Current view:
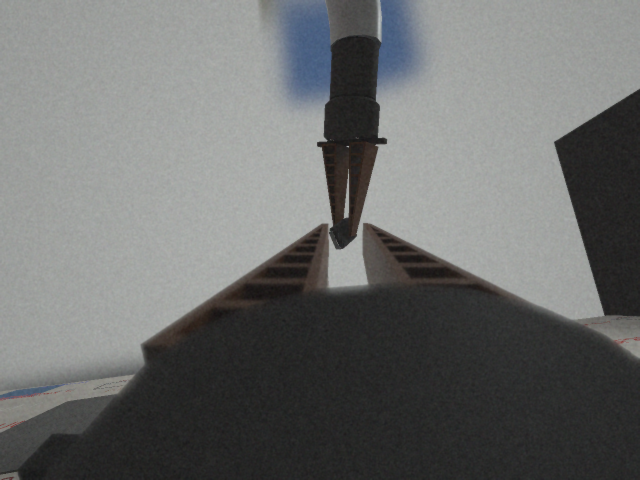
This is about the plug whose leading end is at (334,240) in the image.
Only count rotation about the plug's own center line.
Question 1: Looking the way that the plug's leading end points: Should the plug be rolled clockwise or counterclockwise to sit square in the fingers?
counterclockwise
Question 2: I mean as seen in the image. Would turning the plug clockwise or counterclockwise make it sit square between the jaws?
clockwise
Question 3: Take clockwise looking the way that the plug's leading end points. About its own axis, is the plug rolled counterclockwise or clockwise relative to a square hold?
clockwise
